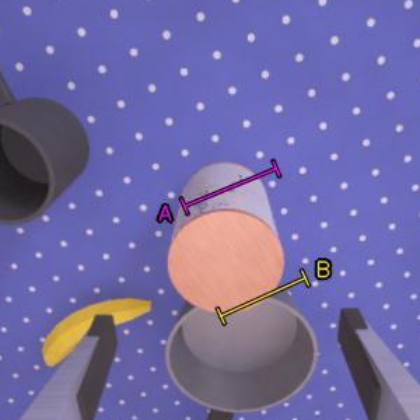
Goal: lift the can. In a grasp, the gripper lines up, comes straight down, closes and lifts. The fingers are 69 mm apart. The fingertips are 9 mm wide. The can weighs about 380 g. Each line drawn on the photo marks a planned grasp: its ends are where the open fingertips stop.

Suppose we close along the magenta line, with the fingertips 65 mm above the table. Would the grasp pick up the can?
No.
